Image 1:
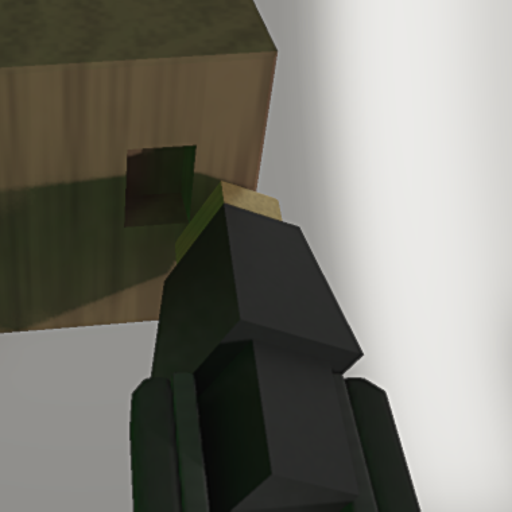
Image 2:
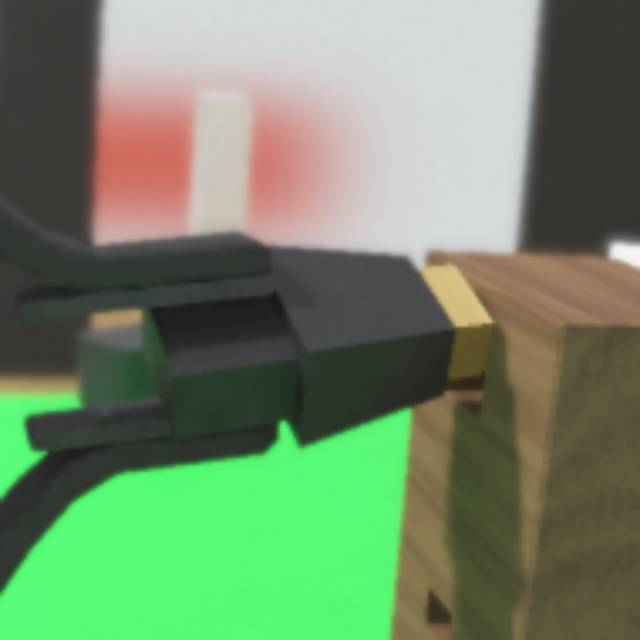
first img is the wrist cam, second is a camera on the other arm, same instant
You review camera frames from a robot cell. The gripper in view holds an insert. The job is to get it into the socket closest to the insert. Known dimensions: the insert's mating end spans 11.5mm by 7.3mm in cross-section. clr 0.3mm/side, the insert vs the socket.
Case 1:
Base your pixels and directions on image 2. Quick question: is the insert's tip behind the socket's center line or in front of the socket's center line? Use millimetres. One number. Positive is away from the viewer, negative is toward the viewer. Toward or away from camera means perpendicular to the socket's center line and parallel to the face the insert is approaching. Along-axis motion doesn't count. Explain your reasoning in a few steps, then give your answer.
Image 2: tip at (469, 318), socket at (464, 373)
Image 1: tip at (224, 219), socket at (159, 187)
Let g be the gap along the axis, d the offset away from image 2's camera, and s the offset downward in image 2
s ≈ -6.4 mm
In image 2 it looks -0.6 mm out along the axis: 0.93 g + 0.37 d + 0.01 s = -0.6
In image 1 it looks 5.4 mm out along the axis: 0.69 g - 0.72 d + 0.01 s = 5.4
Solving: g = 1.8 mm, d = -5.9 mm
Answer: -5.9
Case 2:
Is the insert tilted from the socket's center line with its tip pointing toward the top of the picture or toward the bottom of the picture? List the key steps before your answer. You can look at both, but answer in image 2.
Tip at (469, 318)
30 mm back along its center line: (212, 352)
If it were straight, that would be at (209, 316)
The difference has a component of 36.6 px toward the bottom of the picture
At about 9.32 px/mm, that's 36.6 / 9.32 = 3.9 mm
Its back end leans asin(3.9 / 30) = 7° that way, so its tip points toward the top of the picture
Answer: Up
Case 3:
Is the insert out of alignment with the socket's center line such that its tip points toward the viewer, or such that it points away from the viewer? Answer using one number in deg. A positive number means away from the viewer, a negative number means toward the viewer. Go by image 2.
1
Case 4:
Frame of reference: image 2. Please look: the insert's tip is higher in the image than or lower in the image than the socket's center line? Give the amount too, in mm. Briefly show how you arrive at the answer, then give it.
Tip at (469, 318), socket at (464, 373)
Gap along the axis ≈ 1.8 mm
Pushed straight in, it lands at (484, 318)
Its miss has a component of 54.9 px toward the top of the picture
Scale that way ≈ 8.57 px/mm
Offset = 54.9 / 8.57 = 6.4 mm
Answer: Higher, 6.4 mm
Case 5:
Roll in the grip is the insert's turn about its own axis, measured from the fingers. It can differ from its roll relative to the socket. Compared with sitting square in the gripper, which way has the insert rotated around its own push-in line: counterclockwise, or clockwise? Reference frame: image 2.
It has rotated clockwise, by 23 degrees.
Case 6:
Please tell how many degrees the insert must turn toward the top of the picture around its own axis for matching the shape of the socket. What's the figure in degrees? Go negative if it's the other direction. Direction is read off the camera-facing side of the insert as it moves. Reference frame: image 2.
23
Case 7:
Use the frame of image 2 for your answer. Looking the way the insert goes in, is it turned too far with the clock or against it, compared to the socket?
With it
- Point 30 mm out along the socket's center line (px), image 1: (216, 412)
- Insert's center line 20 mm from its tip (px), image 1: (244, 367)
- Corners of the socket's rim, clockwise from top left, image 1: (127, 149), (196, 144), (189, 222), (124, 227)
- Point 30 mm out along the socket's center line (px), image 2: (215, 374)
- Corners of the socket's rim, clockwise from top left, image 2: (450, 329), (486, 354), (479, 420), (444, 391)
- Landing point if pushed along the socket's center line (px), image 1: (221, 208)
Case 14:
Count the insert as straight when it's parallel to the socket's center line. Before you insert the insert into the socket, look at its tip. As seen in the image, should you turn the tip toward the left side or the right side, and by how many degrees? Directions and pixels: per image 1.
The left side, 8 degrees
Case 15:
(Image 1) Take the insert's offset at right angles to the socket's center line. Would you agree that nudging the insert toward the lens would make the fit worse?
No
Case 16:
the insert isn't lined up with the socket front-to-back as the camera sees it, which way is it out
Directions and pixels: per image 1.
back, away from the camera
